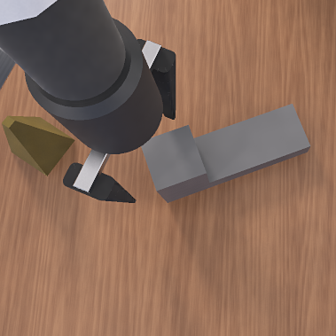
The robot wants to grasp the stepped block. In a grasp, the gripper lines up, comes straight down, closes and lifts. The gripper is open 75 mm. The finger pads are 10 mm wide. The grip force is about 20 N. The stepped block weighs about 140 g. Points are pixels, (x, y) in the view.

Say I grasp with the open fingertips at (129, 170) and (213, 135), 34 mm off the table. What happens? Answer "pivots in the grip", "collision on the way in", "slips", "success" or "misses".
success
